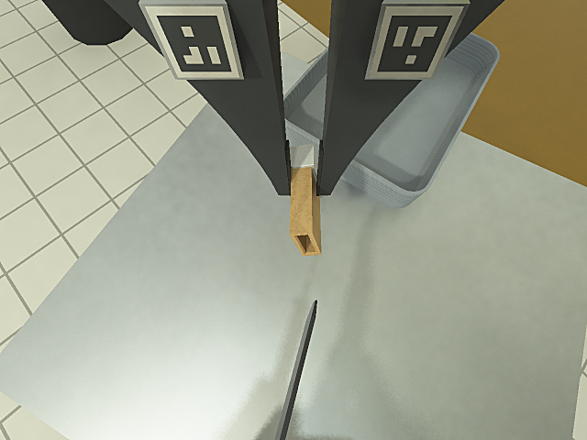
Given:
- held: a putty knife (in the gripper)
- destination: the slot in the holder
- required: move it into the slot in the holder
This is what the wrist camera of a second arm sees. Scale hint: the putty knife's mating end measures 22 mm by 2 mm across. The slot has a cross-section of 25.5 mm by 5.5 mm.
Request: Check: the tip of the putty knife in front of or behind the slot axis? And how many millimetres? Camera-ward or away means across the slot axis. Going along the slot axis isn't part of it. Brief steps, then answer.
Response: Leading end at (315, 301), slot at (306, 245)
Gap along the axis ≈ 26.1 mm
Pushed straight in, it lands at (314, 249)
Its miss has a component of 4.3 px away from the viewer
Scale that way ≈ 0.68 px/mm
Offset = 4.3 / 0.68 = 6.3 mm
Final answer: behind, 6.3 mm

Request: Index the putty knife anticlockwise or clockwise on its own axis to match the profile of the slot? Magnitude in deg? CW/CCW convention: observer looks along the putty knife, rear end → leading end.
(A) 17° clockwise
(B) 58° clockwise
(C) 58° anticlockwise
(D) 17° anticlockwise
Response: D

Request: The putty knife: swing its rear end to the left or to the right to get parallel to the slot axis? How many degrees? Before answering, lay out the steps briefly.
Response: Leading end at (315, 301)
30 mm back along its center line: (296, 372)
If it were straight, that would be at (316, 375)
The difference has a component of 19.3 px to the left
At about 2.34 px/mm, that's 19.3 / 2.34 = 8.2 mm
Its rear end leans asin(8.2 / 30) = 16° that way, so its leading end points to the right
Final answer: right, 16°
